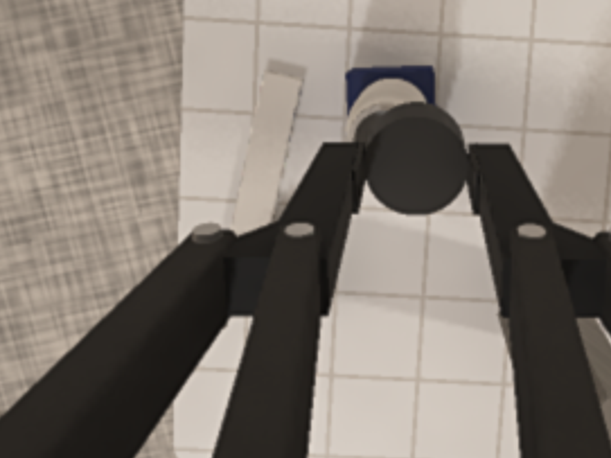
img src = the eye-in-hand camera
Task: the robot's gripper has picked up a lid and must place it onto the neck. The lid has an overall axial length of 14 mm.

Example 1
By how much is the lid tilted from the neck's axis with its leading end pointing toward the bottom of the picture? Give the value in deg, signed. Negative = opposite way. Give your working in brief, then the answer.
Leading end at (416, 148)
10 mm back along its center line: (416, 161)
If it were straight, that would be at (416, 155)
The difference has a component of 5.5 px toward the bottom of the picture
At about 4.0 px/mm, that's 5.5 / 4.0 = 1.4 mm
Its tail end leans asin(1.4 / 10) = 8° that way, so its leading end points toward the top of the picture
Answer: -8
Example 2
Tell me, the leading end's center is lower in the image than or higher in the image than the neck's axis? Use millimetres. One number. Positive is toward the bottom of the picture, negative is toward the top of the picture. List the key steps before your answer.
Leading end at (416, 148), neck at (386, 142)
Gap along the axis ≈ 7.8 mm
Pushed straight on, it lands at (416, 142)
Its miss has a component of 0.1 px toward the bottom of the picture
Scale that way ≈ 3.62 px/mm
Offset = 0.1 / 3.62 = 0.0 mm
Answer: 0.0
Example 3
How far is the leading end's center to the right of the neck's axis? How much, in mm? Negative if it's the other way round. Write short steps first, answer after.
Leading end at (416, 148), neck at (386, 142)
Gap along the axis ≈ 7.8 mm
Pushed straight on, it lands at (416, 142)
Its miss has a component of 30.0 px to the right
Scale that way ≈ 3.67 px/mm
Offset = 30.0 / 3.67 = 8.2 mm
Answer: 8.2
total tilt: 8°
